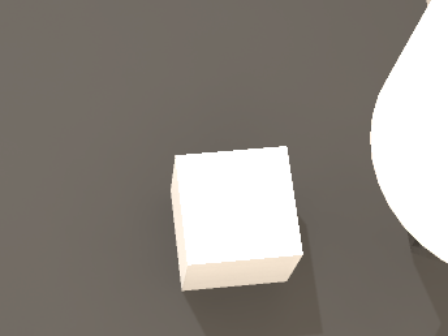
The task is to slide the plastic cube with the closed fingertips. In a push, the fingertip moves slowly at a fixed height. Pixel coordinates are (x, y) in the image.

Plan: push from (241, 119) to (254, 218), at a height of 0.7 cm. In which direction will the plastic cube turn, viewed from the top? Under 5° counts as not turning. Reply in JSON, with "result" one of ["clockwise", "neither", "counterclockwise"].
{"result": "clockwise"}
